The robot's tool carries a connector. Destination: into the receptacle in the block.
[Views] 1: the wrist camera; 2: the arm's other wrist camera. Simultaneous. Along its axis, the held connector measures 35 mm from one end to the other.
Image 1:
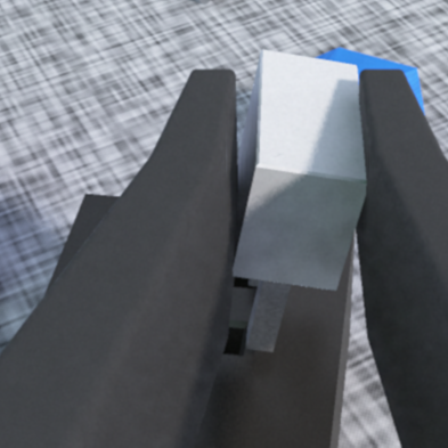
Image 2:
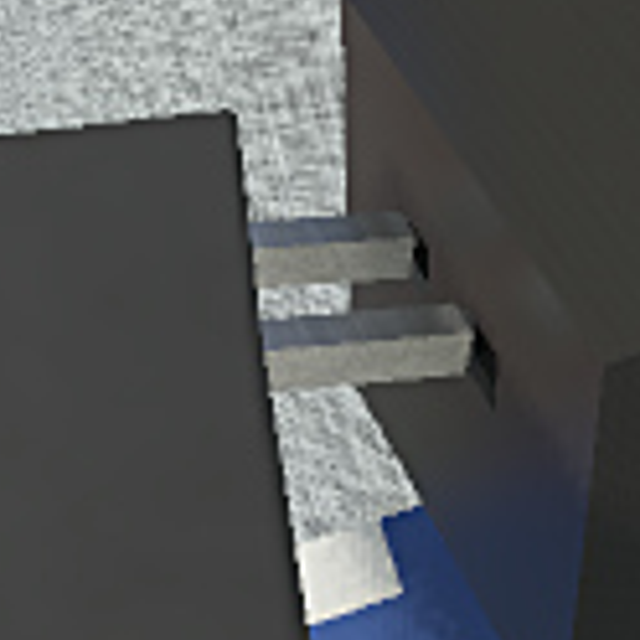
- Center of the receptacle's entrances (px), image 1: (232, 303)
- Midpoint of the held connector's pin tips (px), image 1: (260, 308)
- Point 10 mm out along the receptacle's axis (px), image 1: (229, 256)
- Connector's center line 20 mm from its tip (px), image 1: (288, 200)
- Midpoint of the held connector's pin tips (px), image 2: (431, 289)
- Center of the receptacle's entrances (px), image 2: (445, 304)
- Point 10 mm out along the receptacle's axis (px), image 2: (322, 342)
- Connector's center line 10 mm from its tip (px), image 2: (301, 300)
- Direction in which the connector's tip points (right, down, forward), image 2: [0.97, -0.07, 0.25]
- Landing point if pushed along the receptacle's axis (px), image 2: (458, 281)
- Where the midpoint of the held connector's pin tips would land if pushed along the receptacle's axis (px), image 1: (261, 318)
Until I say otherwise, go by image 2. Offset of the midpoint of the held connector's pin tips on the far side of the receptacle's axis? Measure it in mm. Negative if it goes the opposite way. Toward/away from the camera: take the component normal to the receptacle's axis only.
-5
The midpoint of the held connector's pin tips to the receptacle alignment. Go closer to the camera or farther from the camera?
Farther
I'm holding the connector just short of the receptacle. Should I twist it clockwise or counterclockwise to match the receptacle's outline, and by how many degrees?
Clockwise, 7 degrees.
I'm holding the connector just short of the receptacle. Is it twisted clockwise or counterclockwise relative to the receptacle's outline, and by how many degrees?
Counterclockwise, 7 degrees.
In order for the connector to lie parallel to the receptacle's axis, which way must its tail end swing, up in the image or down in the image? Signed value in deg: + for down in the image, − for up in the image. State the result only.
12
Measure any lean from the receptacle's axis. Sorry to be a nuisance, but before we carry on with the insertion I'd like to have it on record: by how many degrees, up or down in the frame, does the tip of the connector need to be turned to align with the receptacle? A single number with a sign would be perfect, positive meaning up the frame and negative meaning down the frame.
+12°
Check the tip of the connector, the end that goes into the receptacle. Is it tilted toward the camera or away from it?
Away from it
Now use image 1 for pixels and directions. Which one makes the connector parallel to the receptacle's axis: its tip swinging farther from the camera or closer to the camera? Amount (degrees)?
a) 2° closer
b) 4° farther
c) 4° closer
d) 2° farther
b
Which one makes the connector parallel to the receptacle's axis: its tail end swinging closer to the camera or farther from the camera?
Closer
